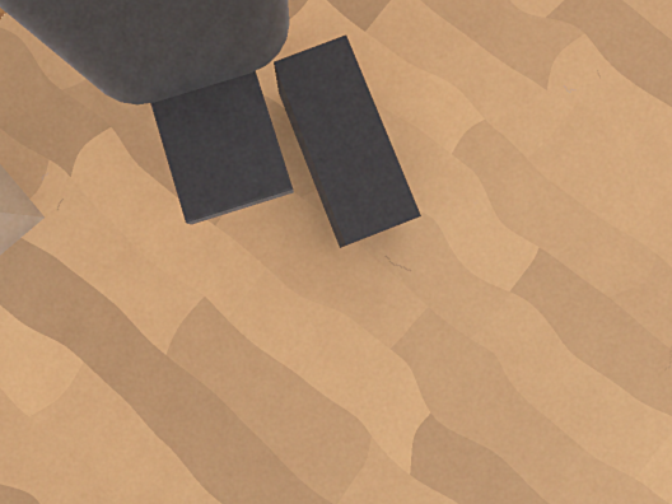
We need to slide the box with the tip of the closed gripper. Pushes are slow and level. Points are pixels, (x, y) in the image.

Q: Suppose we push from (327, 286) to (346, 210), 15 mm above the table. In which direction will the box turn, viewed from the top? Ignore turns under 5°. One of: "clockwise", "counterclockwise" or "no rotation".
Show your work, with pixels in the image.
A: In the image, it goes mostly up.
The center of mass is at (342, 148).
The push's line passes right of the center of mass.
Pushing up, right of the center of mass, turns it counterclockwise.
Answer: counterclockwise
